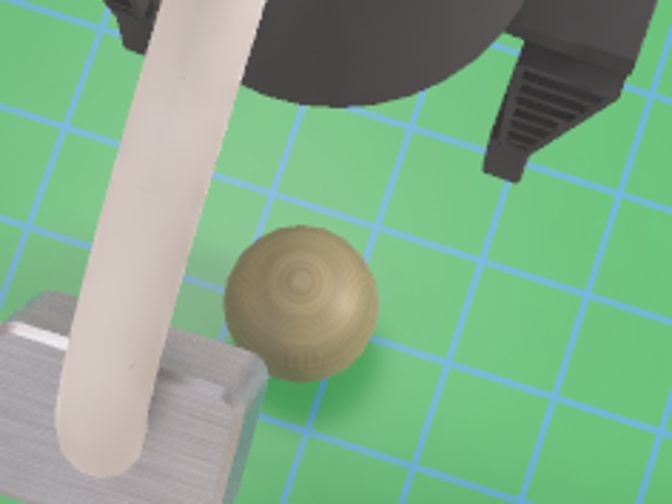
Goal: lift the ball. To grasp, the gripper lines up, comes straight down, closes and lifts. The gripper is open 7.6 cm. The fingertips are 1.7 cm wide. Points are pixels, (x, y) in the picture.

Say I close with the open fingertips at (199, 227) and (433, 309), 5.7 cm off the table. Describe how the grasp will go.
The fingers miss it, and close on air.
